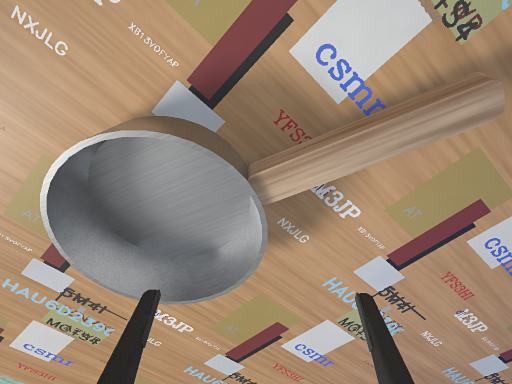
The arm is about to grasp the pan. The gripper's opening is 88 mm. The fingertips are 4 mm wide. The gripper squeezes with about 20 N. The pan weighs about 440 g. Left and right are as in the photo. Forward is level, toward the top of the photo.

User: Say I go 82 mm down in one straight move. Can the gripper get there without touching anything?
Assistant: Yes
